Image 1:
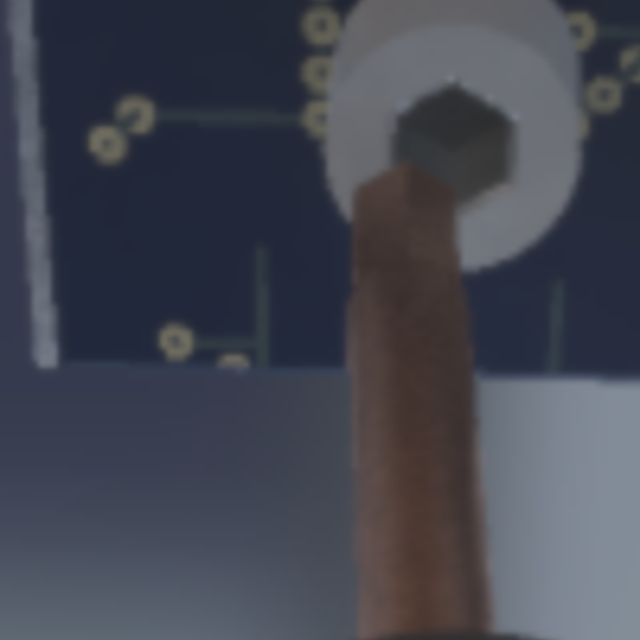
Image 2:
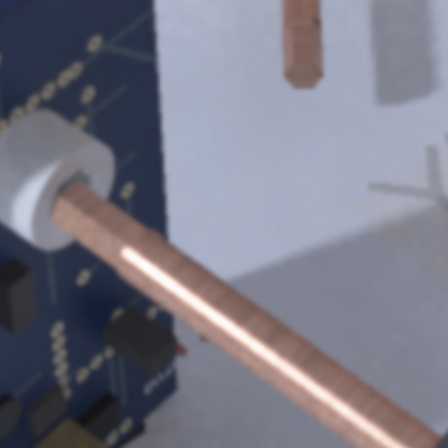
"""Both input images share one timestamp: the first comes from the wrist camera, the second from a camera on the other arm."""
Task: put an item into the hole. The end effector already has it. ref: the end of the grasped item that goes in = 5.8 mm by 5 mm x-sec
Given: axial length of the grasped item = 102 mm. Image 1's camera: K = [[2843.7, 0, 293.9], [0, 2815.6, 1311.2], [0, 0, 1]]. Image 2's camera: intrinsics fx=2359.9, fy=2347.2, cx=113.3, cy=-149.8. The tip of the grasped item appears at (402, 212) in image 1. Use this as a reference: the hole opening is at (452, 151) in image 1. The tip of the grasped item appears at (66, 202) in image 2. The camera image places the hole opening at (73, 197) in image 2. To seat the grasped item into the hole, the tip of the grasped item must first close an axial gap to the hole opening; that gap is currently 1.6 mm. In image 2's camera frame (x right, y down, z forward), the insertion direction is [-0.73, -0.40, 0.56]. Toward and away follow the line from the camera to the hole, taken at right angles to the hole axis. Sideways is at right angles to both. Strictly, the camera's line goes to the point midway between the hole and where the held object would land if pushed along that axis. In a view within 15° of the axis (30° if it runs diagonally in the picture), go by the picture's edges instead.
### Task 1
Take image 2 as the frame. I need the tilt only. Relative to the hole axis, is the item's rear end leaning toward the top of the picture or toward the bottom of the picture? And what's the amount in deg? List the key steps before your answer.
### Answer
Tip at (66, 202)
30 mm back along its center line: (286, 361)
If it were straight, that would be at (287, 349)
The difference has a component of 10.2 px toward the bottom of the picture
At about 10.27 px/mm, that's 10.2 / 10.27 = 1.0 mm
Its rear end leans asin(1.0 / 30) = 2° that way, so its tip points toward the top of the picture
Answer: 2° down
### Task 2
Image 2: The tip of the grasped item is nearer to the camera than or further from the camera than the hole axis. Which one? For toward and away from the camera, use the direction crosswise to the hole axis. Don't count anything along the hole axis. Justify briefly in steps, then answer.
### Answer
Image 2: tip at (66, 202), hole at (73, 197)
Image 1: tip at (402, 212), hole at (452, 151)
Let g be the gap along the axis, d the offset away from image 2's camera, and s the offset downward in image 2
s ≈ 0.8 mm
In image 2 it looks -0.3 mm out along the axis: 0.86 g + 0.5 d = -0.3
In image 1 it looks -2.4 mm across the axis (right is positive): 0.85 d + 0.53 s = -2.4
Solving: g = 1.6 mm, d = -3.3 mm
Answer: nearer
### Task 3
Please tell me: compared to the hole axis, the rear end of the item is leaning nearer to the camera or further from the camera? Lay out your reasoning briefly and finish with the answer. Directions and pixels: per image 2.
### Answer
If it were straight, the item would be seen about 60° from end-on
It's seen about 63° from end-on
Its rear end leans 63 - 60 = 3° further from the camera, so its tip points nearer to the camera
Answer: further
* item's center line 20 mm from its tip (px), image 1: (415, 424)
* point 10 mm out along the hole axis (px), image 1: (447, 249)
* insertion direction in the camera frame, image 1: [0.06, -0.75, 0.66]
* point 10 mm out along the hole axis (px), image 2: (142, 243)
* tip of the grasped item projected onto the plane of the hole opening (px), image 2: (55, 194)
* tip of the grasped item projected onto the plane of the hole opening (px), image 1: (403, 196)
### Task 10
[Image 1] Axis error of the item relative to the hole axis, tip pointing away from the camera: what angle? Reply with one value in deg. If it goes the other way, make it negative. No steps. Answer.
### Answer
0
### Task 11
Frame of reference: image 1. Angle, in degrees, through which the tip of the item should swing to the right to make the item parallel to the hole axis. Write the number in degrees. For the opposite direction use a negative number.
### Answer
4
